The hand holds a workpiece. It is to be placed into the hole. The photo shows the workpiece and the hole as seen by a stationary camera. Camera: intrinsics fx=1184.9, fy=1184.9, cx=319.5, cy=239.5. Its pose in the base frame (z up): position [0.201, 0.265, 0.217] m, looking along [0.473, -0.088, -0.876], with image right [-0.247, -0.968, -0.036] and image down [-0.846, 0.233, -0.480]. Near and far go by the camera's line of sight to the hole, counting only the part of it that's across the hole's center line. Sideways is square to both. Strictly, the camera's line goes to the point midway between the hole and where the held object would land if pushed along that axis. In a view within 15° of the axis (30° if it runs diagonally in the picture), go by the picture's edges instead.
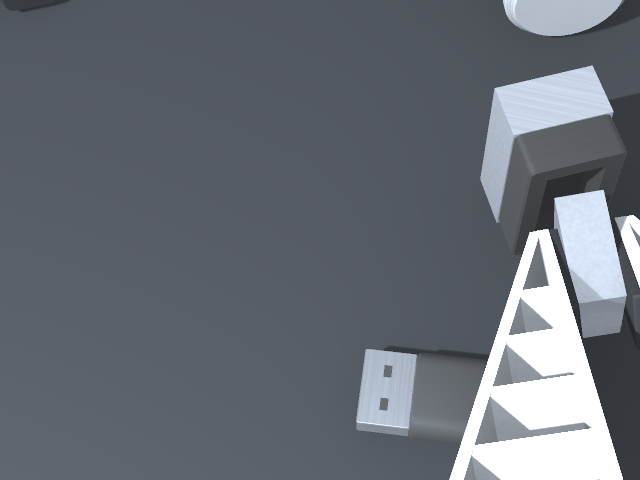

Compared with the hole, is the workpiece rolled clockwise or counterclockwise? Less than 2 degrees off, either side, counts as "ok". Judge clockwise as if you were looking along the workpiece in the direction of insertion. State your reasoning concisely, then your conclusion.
Across its leading end, its midline runs from (554,220) to (601,212)
Matched to the hole, that would run from (554,218) to (600,214)
So it's rolled about 9° counterclockwise
=> Counterclockwise

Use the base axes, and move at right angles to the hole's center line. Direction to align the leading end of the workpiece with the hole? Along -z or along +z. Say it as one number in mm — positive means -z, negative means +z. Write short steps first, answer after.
Move right ≈ -1.2 mm, along [0.00, -0.95, 0.32]
Move to the far side ≈ 0.0 mm, along [0.00, -0.32, -0.95]
z: -1.2 × 0.32 + 0.0 × -0.95 = -0.4 mm
=> 0.4

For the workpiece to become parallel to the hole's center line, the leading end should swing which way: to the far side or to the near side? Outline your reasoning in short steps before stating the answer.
If it were straight, the workpiece would be seen about 65° from end-on
It's seen about 68° from end-on
Its back end leans 68 - 65 = 3° to the far side, so its leading end points to the near side
=> Far side

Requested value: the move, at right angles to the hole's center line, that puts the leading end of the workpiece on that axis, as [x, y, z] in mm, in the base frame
[0.0, 1.1, -0.3]

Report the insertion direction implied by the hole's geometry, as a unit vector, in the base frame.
[1.00, 0.00, 0.00]

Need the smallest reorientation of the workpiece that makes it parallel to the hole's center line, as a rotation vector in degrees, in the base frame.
[0, 6, 8]

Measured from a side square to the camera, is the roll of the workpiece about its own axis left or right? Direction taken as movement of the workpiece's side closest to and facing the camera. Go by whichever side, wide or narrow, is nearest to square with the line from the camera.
Right
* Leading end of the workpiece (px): (577,216)
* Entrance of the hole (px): (567,207)
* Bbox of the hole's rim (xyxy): [531, 166, 606, 244]
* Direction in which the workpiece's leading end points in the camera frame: [-0.11, -0.92, 0.38]
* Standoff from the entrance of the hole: 2.7 mm
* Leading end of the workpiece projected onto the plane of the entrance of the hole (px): (572,204)
